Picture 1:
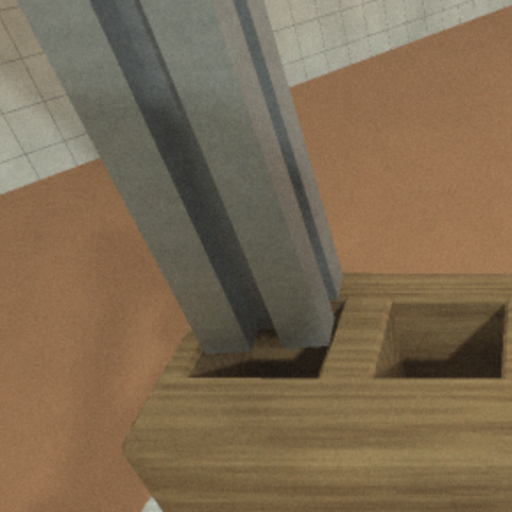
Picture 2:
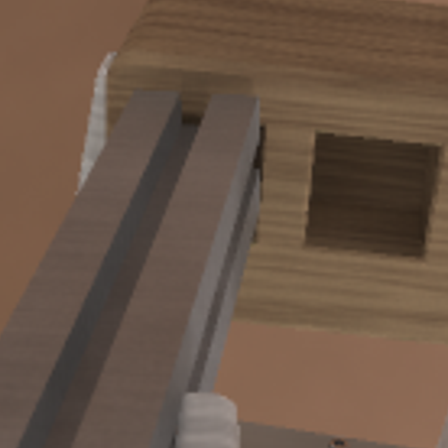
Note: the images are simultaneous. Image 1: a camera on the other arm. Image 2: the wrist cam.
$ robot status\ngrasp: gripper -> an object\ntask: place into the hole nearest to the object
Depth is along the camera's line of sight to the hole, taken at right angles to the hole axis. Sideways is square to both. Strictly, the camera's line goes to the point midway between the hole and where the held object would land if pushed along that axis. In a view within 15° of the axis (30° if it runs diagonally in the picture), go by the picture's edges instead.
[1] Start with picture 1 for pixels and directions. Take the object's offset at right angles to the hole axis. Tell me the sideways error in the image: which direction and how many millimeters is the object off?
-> Right, 3 mm
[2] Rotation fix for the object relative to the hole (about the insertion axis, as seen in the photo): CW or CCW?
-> CW
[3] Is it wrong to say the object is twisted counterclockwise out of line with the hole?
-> No
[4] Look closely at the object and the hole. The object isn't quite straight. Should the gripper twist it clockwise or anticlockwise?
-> clockwise
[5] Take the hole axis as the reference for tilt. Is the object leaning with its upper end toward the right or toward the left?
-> Its upper end is leaning toward the left.
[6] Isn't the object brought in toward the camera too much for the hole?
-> No
